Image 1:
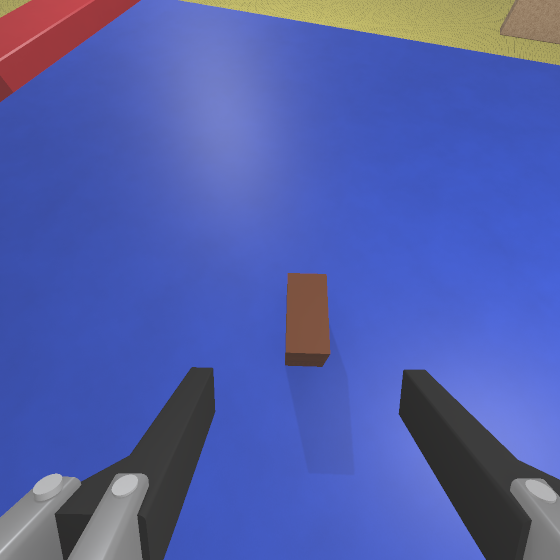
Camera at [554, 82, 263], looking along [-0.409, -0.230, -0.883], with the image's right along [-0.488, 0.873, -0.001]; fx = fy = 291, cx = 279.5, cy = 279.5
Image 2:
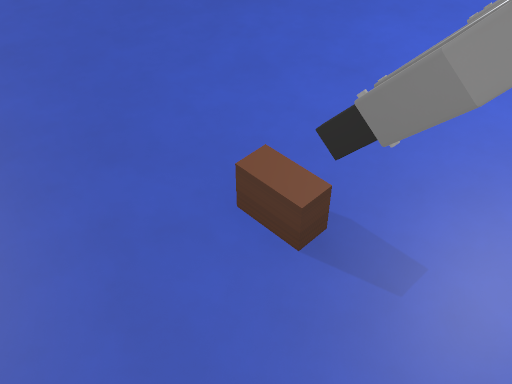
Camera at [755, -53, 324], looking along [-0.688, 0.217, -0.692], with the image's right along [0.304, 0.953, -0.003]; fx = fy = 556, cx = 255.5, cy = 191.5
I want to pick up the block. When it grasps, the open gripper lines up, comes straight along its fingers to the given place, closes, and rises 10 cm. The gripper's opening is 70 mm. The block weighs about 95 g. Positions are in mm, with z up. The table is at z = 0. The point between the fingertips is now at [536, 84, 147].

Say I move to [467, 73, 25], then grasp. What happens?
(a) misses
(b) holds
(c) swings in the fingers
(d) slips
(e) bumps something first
b

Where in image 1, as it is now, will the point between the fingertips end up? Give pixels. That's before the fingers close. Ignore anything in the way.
[320, 327]

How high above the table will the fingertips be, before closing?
25 mm
